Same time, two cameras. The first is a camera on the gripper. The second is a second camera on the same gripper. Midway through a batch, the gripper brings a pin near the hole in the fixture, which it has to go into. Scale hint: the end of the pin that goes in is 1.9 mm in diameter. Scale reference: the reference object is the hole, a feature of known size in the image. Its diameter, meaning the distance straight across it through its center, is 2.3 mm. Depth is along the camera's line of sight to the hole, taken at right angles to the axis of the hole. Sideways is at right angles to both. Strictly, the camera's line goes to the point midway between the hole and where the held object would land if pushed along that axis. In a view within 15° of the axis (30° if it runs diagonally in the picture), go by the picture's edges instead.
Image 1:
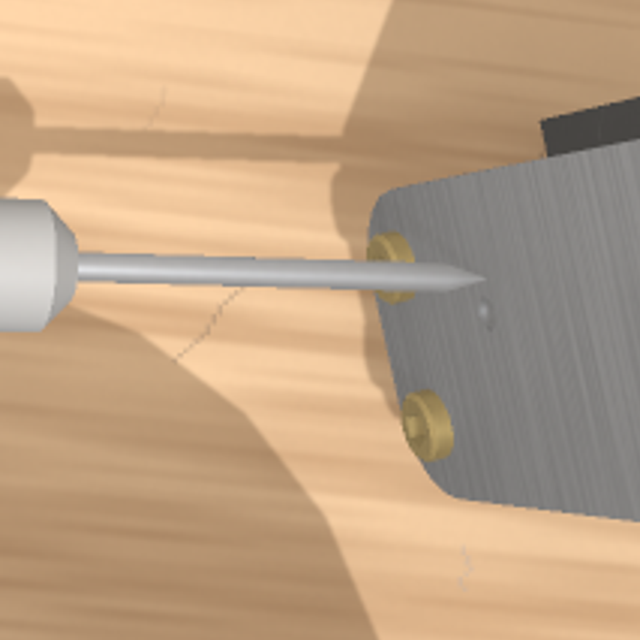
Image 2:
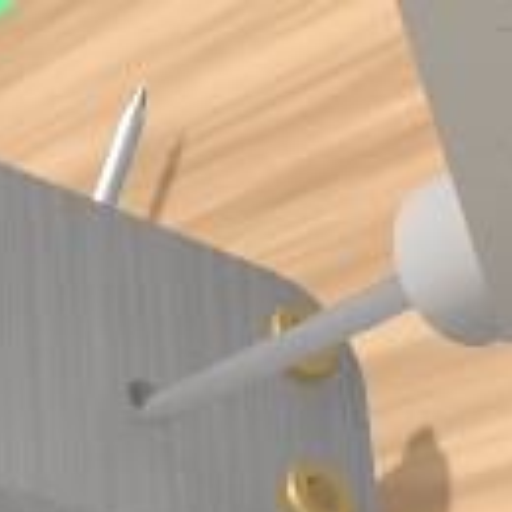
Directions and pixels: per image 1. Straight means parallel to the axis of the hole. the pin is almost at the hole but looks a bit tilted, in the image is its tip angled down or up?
its tip is angled down.

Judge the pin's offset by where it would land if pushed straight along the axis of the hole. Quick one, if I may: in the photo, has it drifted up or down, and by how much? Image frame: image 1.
Up, 2.3 mm

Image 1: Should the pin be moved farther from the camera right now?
Yes

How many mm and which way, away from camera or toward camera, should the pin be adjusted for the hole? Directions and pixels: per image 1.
1.3 mm away from the camera.
